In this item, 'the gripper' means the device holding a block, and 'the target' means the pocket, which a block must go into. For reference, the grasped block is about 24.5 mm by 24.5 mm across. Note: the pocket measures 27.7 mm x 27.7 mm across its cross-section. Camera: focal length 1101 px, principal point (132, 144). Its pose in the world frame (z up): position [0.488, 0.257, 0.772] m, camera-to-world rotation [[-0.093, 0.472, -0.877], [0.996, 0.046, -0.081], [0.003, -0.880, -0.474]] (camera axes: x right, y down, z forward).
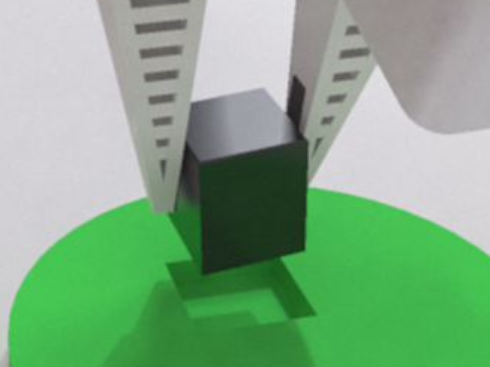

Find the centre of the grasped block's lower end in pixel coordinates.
(234, 234)

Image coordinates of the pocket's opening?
(238, 288)

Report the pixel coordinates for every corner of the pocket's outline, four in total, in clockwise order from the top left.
(164, 263), (274, 248), (317, 315), (198, 333)

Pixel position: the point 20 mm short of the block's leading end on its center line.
(233, 161)

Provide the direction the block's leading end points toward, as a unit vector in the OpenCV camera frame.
[0.06, 0.84, 0.54]

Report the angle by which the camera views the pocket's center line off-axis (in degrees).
54

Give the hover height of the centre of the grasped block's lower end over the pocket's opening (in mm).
11.4

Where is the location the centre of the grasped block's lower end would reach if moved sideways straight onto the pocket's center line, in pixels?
(240, 247)

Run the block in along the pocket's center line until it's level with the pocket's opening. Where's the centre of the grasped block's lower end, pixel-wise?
(232, 274)

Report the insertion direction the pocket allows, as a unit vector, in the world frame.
[0.00, 0.00, -1.00]

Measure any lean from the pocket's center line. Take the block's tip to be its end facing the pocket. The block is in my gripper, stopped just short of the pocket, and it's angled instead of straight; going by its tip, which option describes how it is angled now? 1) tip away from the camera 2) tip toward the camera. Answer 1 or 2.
1

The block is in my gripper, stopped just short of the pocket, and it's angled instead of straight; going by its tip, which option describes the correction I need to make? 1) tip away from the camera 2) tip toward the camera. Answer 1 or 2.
2

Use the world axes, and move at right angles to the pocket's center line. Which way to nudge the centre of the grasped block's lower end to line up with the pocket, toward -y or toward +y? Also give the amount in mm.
1.5 mm +y

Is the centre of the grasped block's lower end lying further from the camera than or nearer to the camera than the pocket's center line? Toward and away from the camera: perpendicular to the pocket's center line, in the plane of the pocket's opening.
further

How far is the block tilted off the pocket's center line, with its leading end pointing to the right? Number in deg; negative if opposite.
3

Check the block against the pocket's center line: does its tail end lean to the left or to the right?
left

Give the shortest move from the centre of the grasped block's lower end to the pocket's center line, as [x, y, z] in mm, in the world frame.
[5.3, 1.5, 0.0]

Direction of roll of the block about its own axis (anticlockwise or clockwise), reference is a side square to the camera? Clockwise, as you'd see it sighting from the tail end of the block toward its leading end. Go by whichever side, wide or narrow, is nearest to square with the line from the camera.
anticlockwise
